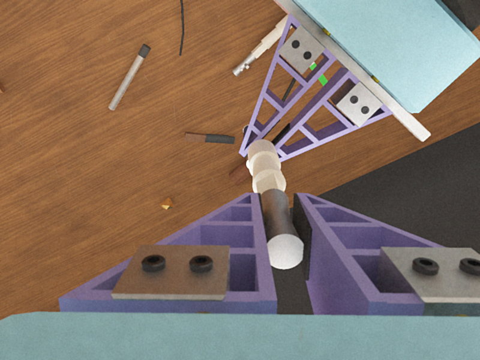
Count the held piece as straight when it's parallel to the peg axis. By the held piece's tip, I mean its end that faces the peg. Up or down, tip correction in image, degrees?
Down 4°

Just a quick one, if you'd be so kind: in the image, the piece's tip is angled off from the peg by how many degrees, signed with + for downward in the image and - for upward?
-4°

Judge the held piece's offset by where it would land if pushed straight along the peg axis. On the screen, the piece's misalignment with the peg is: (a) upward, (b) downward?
(a) upward

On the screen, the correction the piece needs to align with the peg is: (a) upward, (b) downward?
(b) downward

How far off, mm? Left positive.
-5 mm

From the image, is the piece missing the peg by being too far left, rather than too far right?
No
